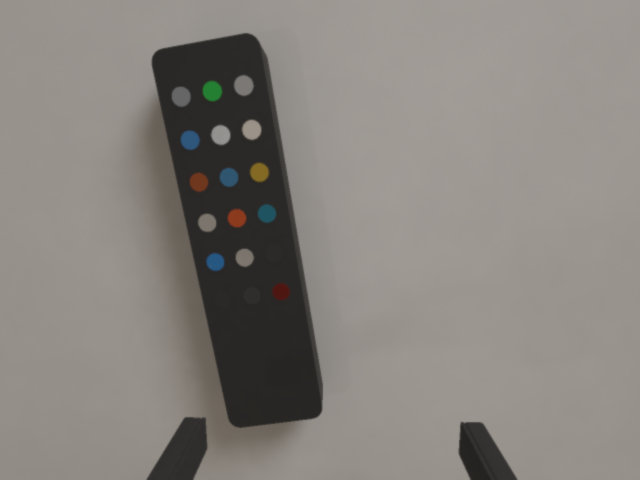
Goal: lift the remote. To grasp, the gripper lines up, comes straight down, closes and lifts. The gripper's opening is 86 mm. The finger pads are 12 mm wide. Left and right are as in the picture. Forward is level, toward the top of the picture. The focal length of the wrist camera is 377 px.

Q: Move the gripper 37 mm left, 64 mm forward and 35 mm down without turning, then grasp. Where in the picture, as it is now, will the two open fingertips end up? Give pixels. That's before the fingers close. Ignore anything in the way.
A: (138, 232) and (348, 233)

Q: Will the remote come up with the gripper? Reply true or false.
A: true

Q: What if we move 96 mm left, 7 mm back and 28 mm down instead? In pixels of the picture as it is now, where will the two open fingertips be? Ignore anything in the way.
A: (8, 400) and (206, 403)

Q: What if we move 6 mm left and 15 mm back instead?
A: (191, 471) and (438, 476)
